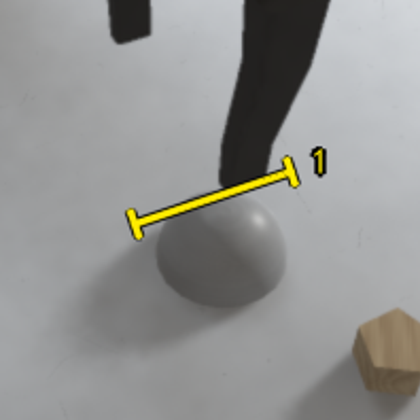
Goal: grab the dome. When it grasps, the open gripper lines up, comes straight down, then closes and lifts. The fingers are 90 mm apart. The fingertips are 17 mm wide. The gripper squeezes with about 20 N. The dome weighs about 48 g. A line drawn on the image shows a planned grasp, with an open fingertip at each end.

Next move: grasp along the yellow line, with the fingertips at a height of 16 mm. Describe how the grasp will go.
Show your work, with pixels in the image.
Open fingertips: (134, 224) and (290, 171)
Way in: clear.
The fingers overlap it by 14 mm from their tips.
They meet a corner or a slope.
That's too steep for friction to hold.
Answer: It slips out of the fingers as they lift.
